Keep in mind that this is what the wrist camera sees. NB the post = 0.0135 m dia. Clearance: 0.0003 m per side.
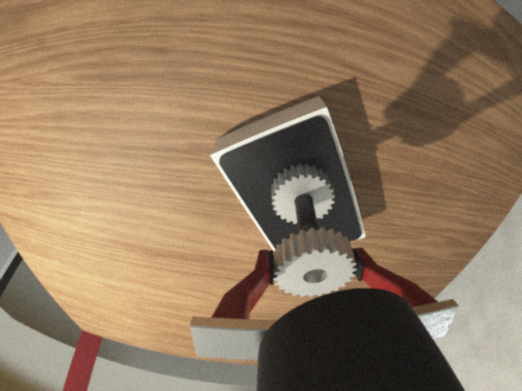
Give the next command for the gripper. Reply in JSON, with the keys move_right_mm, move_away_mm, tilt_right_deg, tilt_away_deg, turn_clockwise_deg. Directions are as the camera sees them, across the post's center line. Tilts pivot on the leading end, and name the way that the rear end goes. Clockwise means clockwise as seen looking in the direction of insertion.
{"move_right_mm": 0.0, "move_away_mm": 0.1, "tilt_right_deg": 0, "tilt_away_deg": 0, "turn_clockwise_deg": 0}

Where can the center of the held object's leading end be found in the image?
[312, 255]

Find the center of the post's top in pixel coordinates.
[308, 230]

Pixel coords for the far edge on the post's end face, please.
[309, 237]

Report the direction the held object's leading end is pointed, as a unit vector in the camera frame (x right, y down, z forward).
[0.02, -0.62, 0.79]

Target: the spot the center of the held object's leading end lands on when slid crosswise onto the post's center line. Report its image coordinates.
[312, 255]

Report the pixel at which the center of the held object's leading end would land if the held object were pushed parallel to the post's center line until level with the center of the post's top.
[308, 230]

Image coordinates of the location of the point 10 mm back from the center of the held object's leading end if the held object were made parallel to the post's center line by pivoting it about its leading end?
[314, 268]
